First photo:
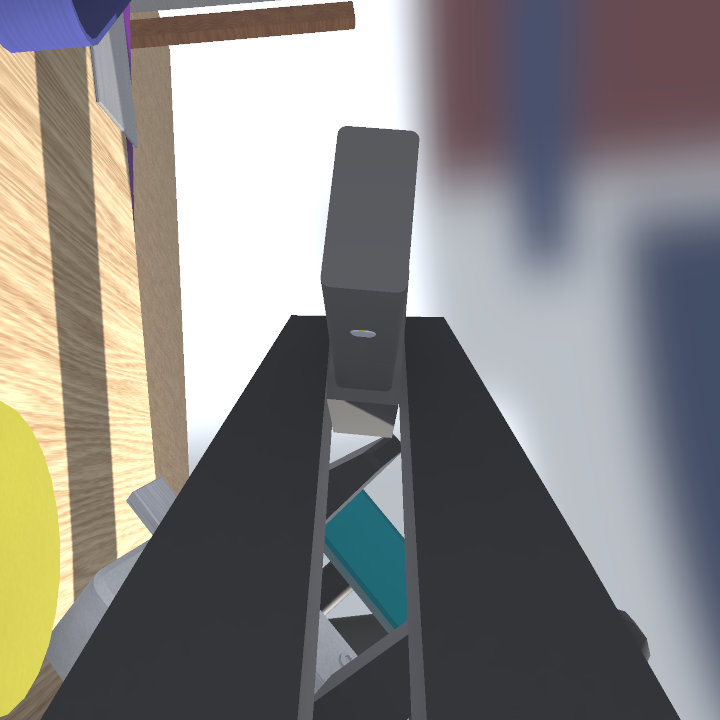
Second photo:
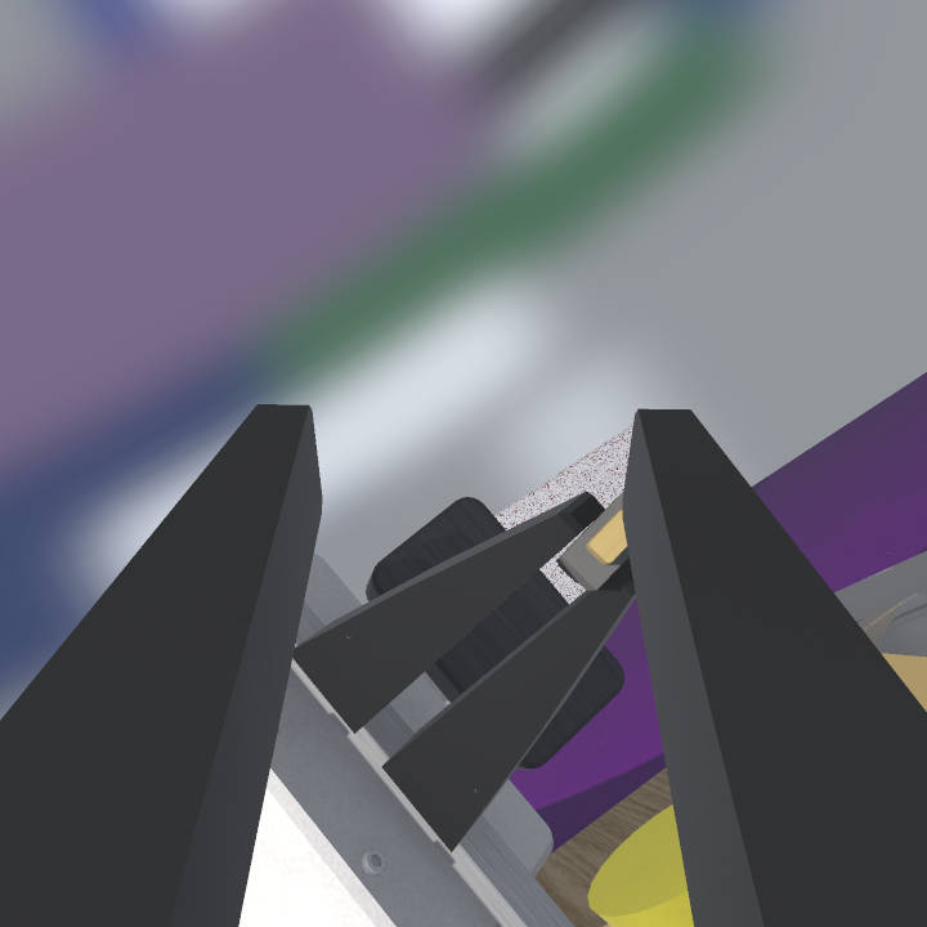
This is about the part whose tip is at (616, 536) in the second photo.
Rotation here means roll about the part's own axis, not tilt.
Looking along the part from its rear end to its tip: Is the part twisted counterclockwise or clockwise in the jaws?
clockwise
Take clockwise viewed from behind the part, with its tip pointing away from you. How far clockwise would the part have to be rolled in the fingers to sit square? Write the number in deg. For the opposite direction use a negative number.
-4.5
